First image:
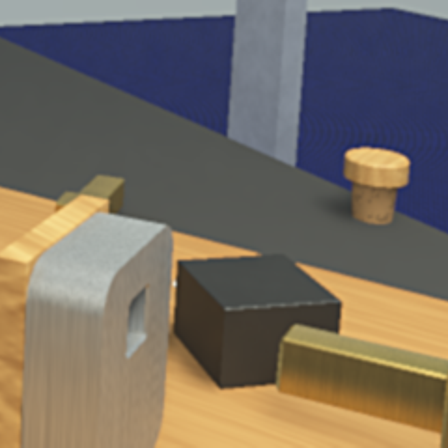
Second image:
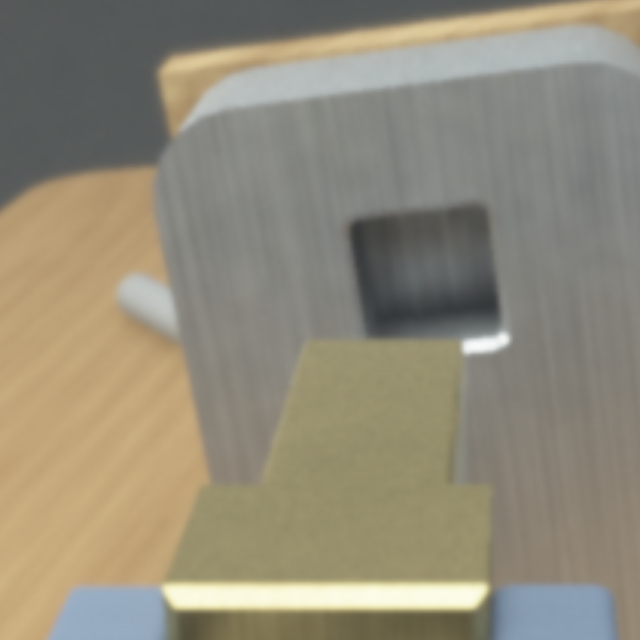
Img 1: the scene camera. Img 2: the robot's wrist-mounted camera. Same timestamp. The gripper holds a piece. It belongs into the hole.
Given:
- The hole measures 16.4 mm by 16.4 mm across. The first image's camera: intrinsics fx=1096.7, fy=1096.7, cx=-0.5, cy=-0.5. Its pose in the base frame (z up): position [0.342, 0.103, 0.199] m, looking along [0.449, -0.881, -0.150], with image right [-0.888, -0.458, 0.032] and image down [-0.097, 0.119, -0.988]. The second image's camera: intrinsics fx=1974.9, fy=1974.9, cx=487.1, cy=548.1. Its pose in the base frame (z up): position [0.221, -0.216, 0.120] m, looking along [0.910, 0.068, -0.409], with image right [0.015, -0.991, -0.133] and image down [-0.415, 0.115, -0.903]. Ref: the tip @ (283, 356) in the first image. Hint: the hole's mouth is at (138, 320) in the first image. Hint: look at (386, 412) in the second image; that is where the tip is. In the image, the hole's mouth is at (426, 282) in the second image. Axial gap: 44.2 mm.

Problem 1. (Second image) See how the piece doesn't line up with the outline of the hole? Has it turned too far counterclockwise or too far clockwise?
clockwise

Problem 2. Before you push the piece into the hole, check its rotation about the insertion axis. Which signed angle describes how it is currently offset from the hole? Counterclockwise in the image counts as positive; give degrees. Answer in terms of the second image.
-7°

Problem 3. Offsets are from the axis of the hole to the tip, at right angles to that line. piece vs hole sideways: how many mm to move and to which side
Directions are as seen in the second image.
2.0 mm, right
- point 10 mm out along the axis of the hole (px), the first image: (169, 328)
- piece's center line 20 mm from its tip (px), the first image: (356, 374)
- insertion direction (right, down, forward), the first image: [-0.89, -0.10, 0.45]
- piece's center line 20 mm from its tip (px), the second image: (372, 492)
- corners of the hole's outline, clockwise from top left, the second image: (345, 223), (486, 205), (504, 340), (368, 356)
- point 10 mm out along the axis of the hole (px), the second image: (422, 308)
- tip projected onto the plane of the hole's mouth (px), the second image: (409, 279)
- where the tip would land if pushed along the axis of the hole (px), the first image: (136, 321)
